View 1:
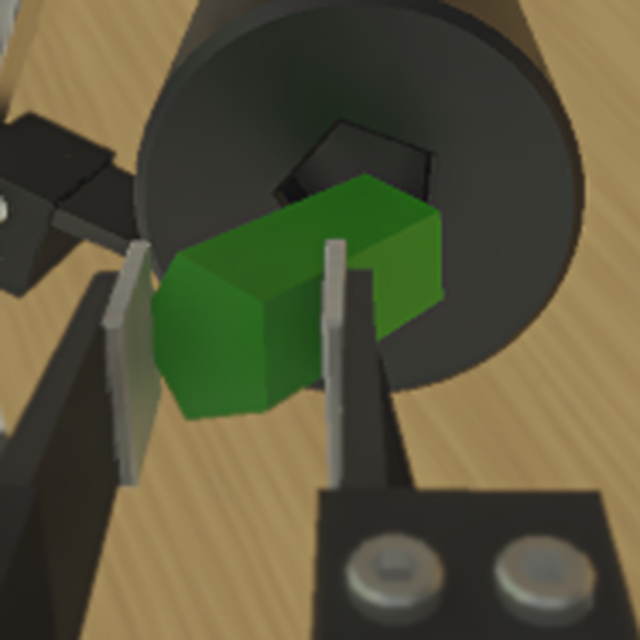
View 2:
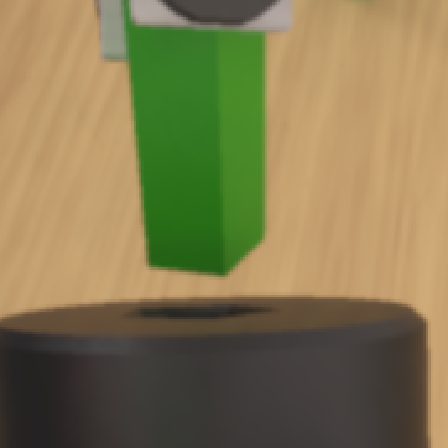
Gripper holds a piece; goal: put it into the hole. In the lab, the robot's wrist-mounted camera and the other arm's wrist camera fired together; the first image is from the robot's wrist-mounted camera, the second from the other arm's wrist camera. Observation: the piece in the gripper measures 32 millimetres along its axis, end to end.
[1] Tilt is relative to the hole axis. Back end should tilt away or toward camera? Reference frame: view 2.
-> away
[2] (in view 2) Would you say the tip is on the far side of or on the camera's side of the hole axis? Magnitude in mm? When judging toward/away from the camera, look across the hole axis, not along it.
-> 3.1 mm to the far side
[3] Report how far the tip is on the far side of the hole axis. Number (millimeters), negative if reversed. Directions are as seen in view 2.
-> 3.1
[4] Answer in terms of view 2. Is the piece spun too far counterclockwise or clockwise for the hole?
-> Counterclockwise
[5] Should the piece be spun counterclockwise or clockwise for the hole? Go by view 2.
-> Clockwise
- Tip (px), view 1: x=387, y=245
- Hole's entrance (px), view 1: x=362, y=199
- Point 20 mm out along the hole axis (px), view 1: x=362, y=287
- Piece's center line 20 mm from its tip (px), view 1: x=284, y=300
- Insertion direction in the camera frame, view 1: [0.06, -0.30, 0.95]
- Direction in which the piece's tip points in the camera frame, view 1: [0.58, -0.10, 0.81]
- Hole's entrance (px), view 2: x=196, y=311
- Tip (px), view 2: x=200, y=242
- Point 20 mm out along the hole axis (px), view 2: x=191, y=149
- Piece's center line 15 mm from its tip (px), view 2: x=195, y=135
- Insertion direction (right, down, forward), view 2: [0.03, 1.00, 0.06]
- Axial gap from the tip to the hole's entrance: 8.6 mm
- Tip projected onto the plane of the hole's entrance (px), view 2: x=202, y=309
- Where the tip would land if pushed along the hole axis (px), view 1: x=385, y=210
